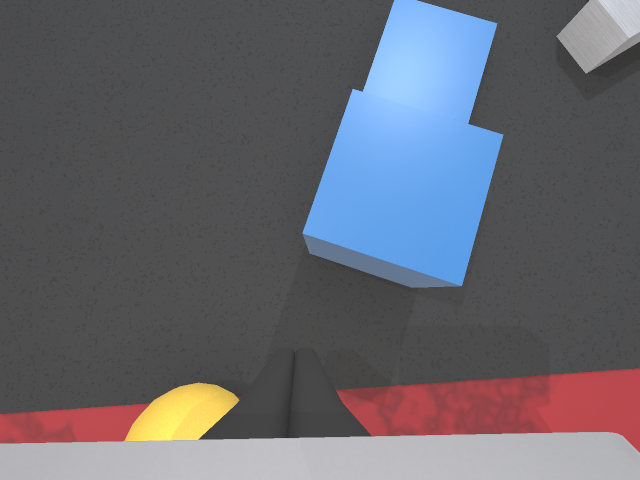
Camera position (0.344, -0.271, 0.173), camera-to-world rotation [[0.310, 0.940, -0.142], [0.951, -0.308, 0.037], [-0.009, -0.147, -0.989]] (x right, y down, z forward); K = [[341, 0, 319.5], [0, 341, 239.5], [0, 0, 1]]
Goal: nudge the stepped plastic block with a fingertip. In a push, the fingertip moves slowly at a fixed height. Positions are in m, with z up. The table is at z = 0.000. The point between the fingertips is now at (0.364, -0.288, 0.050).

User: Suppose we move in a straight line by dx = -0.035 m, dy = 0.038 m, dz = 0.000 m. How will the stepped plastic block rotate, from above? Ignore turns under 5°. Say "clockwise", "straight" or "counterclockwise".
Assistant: straight

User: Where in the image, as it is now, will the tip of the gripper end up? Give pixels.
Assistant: (366, 232)

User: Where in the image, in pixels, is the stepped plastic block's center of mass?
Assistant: (397, 168)

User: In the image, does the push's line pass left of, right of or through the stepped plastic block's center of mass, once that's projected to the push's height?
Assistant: Through it
